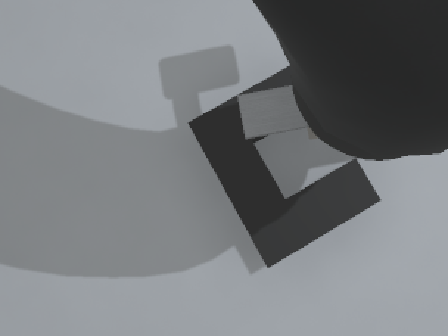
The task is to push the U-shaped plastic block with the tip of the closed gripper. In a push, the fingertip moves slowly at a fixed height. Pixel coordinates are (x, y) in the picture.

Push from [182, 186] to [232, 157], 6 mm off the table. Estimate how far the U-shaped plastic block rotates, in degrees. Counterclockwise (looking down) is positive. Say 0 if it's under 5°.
-16
